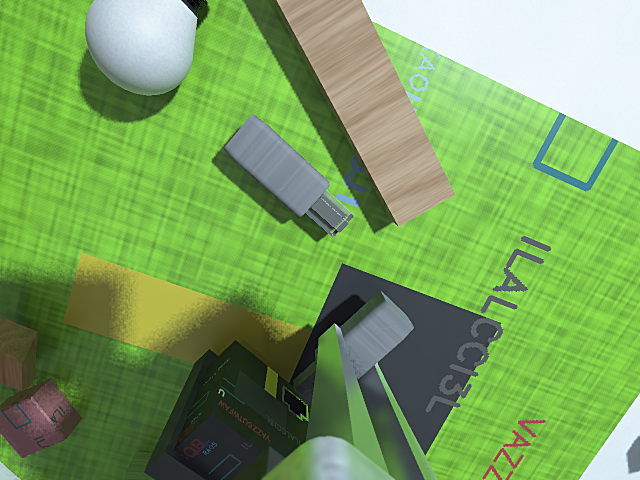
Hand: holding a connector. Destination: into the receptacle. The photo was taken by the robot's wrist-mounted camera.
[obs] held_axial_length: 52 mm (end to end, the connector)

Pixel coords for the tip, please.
[303, 394]
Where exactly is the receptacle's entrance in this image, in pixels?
[295, 403]
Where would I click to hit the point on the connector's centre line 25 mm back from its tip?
[347, 354]
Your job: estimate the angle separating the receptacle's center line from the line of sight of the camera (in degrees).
62.8
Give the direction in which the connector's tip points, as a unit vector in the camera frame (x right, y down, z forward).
[-0.71, 0.69, 0.15]
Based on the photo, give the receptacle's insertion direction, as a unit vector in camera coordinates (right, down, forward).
[-0.71, 0.69, 0.15]
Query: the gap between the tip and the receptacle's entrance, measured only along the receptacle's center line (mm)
4.4
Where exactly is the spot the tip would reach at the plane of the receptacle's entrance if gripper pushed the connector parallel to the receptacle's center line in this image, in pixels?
[295, 400]
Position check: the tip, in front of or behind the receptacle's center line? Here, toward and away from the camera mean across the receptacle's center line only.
behind
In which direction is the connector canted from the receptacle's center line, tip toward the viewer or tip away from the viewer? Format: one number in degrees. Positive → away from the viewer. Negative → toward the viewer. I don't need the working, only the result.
0.0
